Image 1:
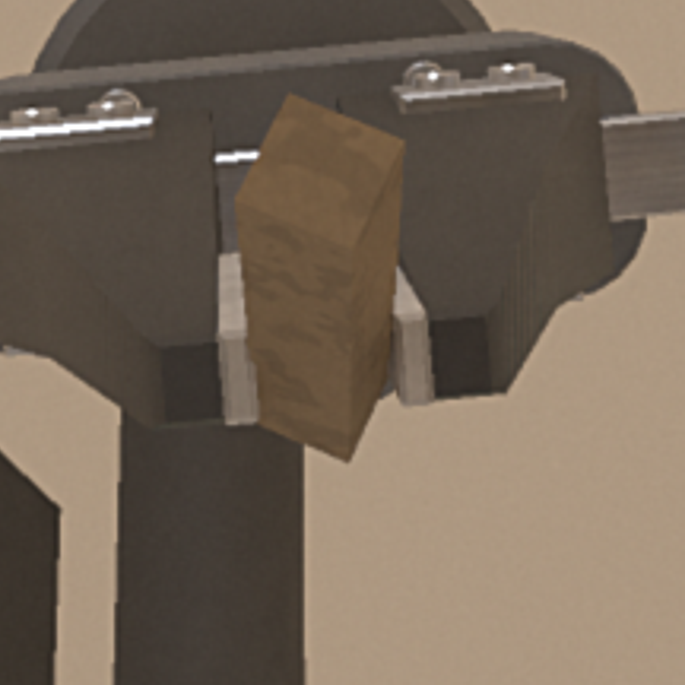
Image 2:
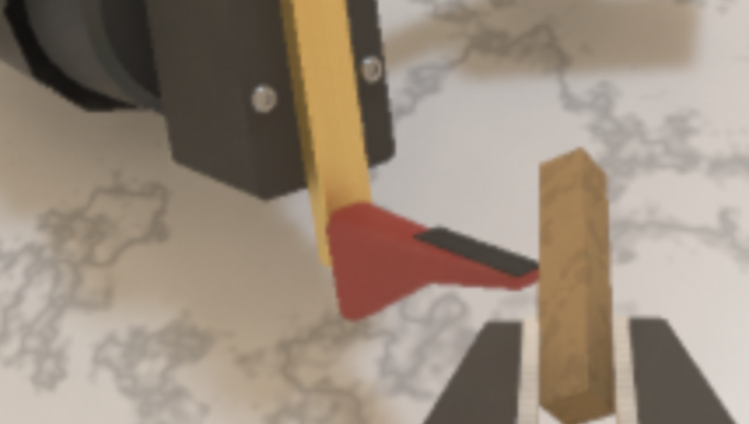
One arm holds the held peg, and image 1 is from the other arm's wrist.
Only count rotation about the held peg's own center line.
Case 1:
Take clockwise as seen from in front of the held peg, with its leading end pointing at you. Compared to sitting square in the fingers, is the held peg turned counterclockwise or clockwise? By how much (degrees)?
clockwise, 30 degrees
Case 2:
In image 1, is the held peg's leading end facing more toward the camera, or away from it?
toward
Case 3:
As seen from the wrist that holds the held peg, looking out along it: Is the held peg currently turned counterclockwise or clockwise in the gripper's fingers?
counterclockwise
